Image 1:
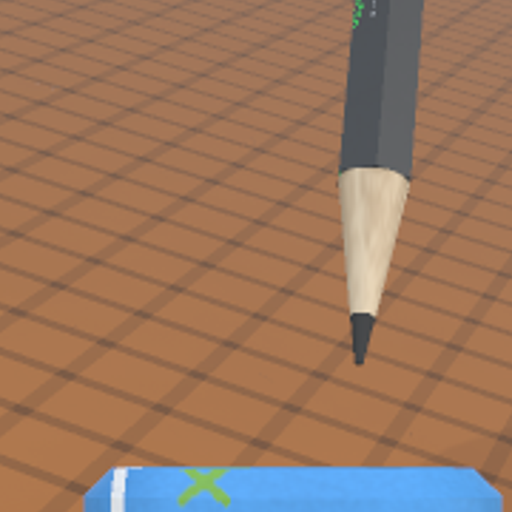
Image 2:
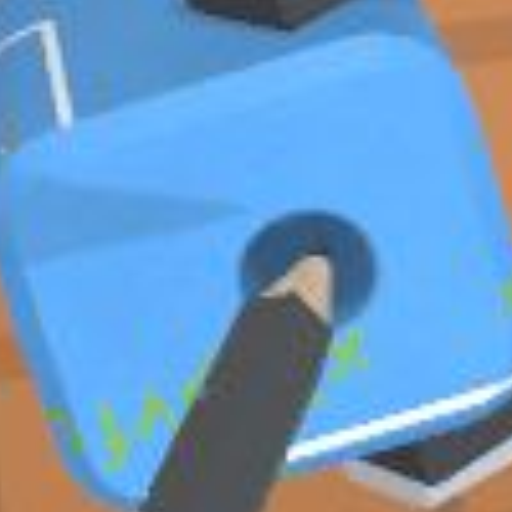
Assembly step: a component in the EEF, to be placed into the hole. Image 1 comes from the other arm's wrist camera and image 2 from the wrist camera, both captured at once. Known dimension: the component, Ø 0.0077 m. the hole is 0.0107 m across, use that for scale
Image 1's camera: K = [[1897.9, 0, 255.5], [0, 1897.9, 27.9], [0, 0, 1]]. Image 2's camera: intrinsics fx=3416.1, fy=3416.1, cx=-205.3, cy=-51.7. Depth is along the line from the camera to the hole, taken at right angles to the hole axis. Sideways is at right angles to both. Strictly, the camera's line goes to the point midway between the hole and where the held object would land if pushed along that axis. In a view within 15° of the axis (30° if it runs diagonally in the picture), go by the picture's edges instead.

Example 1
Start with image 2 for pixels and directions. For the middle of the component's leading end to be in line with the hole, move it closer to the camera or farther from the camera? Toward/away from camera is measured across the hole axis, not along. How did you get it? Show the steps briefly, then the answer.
Image 2: leading end at (325, 248), hole at (308, 277)
Image 1: leading end at (358, 364), hole at (291, 467)
Let g be the gap along the axis, d the offset away from image 2's camera, and s the offset to the right in image 2
s ≈ 2.0 mm
In image 2 it looks -1.7 mm out along the axis: 0.42 g + 0.91 d - 0.01 s = -1.7
In image 1 it looks 9.0 mm out along the axis: 1.0 g - 0.01 s = 9.0
Solving: g = 9.0 mm, d = -6.0 mm
So: farther
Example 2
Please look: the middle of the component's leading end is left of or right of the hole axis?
right
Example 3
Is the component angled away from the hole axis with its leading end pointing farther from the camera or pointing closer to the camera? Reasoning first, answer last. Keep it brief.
Leading end at (325, 248)
30 mm back along its center line: (250, 408)
If it were straight, that would be at (387, 420)
The difference has a component of 45.1 px closer to the camera
At about 13.34 px/mm, that's 45.1 / 13.34 = 3.4 mm
Its rear end leans asin(3.4 / 30) = 7° that way, so its leading end points farther from the camera
So: farther
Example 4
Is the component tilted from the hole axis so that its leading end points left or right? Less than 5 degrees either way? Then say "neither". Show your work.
Leading end at (325, 248)
30 mm back along its center line: (250, 408)
If it were straight, that would be at (387, 420)
The difference has a component of 126.1 px left
At about 14.78 px/mm, that's 126.1 / 14.78 = 8.5 mm
Its rear end leans asin(8.5 / 30) = 16° that way, so its leading end points right
So: right
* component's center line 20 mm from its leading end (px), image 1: (375, 161)
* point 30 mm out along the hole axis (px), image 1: (290, 133)
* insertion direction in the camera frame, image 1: [0.00, 0.98, -0.22]
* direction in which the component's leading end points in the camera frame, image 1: [-0.10, 0.87, -0.49]
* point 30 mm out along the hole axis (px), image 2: (366, 445)
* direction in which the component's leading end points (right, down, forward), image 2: [0.31, -0.28, 0.91]
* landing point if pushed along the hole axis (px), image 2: (309, 203)
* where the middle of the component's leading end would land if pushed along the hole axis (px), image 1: (360, 468)
